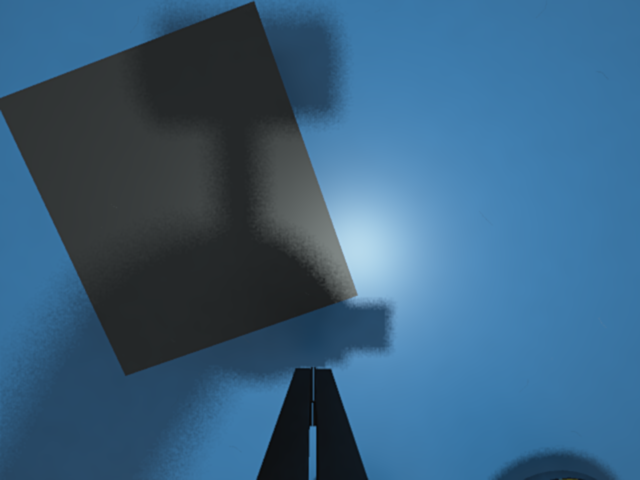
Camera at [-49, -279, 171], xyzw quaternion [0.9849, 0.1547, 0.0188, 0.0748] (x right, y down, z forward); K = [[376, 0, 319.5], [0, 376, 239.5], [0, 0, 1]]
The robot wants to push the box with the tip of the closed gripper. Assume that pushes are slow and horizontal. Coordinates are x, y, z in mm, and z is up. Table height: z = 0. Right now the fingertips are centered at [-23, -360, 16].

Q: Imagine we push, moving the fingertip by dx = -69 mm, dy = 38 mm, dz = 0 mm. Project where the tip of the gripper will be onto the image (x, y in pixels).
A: [183, 252]

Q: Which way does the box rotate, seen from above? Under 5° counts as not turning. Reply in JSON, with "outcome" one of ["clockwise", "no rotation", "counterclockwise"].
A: {"outcome": "clockwise"}
